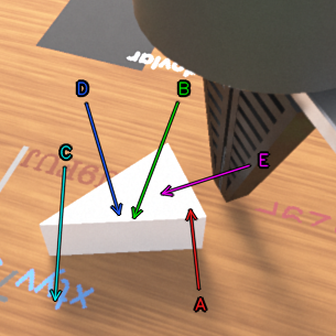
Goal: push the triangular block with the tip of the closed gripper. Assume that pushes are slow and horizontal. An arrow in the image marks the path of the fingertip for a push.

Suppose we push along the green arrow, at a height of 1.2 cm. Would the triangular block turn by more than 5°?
Yes
